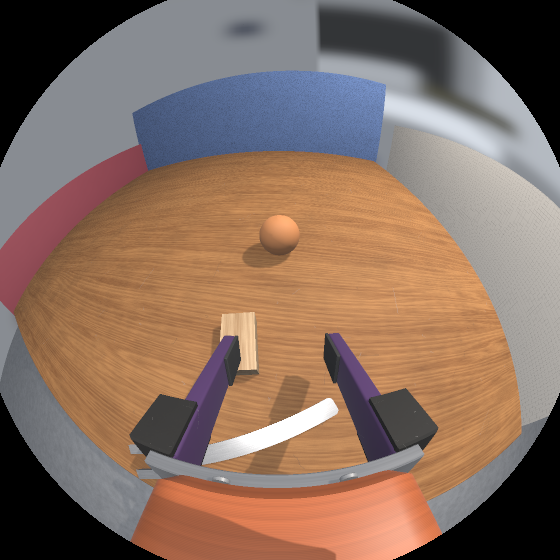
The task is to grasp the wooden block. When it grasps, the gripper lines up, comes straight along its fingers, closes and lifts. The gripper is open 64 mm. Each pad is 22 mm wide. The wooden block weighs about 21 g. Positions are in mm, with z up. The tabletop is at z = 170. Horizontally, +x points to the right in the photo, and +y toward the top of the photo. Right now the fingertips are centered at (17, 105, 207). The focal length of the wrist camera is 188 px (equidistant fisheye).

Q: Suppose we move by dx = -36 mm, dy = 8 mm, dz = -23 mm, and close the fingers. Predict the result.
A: It's held firmly, and lifts cleanly.

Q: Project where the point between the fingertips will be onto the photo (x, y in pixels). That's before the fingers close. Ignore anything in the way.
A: (241, 347)
